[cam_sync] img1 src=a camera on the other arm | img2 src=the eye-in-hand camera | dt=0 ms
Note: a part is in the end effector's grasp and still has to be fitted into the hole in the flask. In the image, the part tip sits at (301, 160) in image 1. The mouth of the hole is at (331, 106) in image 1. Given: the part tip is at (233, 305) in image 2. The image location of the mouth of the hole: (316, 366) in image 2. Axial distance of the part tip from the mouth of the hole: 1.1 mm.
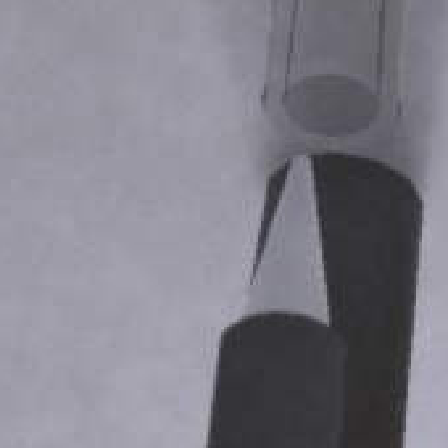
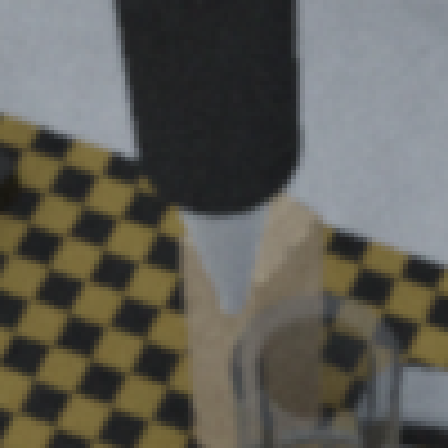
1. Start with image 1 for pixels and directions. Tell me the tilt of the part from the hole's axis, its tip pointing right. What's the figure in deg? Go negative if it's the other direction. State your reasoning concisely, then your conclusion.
Tip at (301, 160)
30 mm back along its center line: (280, 380)
If it were straight, that would be at (280, 380)
The difference has a component of 0.0 px left
At about 9.32 px/mm, that's 0.0 / 9.32 = 0.0 mm
Its rear end leans asin(0.0 / 30) = 0° that way
Answer: 0

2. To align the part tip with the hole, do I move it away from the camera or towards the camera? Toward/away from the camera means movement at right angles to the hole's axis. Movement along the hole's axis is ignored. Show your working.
Image 1: tip at (301, 160), hole at (331, 106)
Image 2: tip at (233, 305), hole at (316, 366)
Let g be the gap along the axis, d the offset away from image 1's camera, and s the offset to the right in image 1
s ≈ -2.8 mm
In image 1 it looks 6.8 mm out along the axis: 0.77 g + 0.64 d + 0.01 s = 6.8
In image 2 it looks -7.7 mm across the axis (right is positive): -0.93 d - 0.38 s = -7.7
Solving: g = 1.0 mm, d = 9.4 mm
Answer: towards

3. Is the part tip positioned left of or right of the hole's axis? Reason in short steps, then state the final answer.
Tip at (301, 160), hole at (331, 106)
Gap along the axis ≈ 1.1 mm
Pushed straight in, it lands at (302, 153)
Its miss has a component of 24.2 px left
Scale that way ≈ 8.52 px/mm
Offset = 24.2 / 8.52 = 2.8 mm
Answer: left
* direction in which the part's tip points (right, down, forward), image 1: [0.01, -0.83, 0.55]
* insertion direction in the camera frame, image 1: [0.01, -0.83, 0.55]
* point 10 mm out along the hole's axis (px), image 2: (315, 312)
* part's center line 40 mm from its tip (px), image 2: (209, 42)
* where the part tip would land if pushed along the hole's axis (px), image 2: (234, 310)

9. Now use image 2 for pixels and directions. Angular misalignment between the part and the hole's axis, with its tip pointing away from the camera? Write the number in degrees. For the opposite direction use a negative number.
0
